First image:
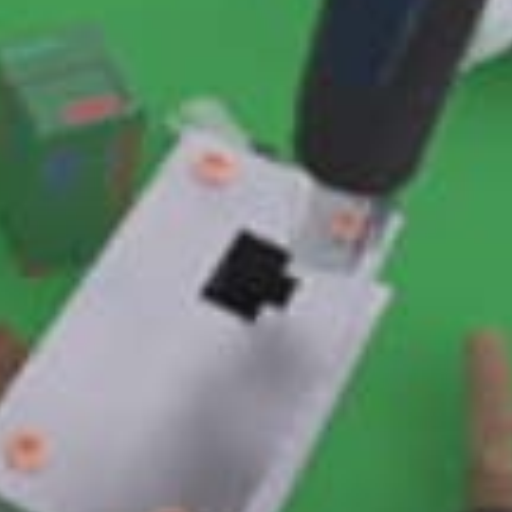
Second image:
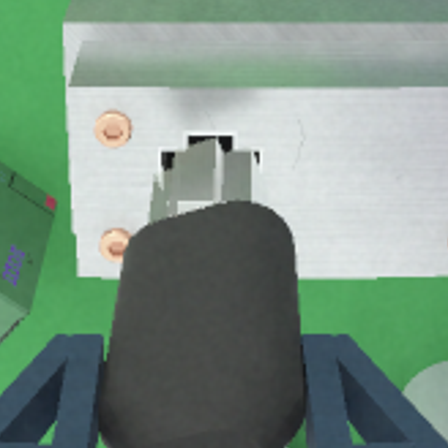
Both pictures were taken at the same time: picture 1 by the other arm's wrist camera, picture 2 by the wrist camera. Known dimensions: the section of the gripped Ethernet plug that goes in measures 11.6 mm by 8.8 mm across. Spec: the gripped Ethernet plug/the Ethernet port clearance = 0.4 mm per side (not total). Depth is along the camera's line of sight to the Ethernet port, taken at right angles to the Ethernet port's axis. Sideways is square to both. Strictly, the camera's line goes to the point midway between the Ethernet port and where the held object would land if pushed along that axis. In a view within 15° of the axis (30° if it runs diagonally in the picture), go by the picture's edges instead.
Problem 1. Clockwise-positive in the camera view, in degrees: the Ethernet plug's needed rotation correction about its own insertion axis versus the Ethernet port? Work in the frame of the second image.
20°
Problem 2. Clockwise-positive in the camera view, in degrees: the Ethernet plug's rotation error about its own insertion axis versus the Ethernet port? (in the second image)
-20°
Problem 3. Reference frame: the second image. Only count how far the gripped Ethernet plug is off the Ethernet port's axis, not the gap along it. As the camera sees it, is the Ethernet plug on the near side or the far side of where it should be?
the near side
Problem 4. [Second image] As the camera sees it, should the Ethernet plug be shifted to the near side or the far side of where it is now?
the far side
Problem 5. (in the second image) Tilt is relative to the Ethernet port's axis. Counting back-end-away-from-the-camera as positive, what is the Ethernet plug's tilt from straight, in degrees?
2 degrees
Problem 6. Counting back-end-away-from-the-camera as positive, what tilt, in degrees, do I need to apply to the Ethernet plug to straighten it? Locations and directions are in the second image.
-2 degrees
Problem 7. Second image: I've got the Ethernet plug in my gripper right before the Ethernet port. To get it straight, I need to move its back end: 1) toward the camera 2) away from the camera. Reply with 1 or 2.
1
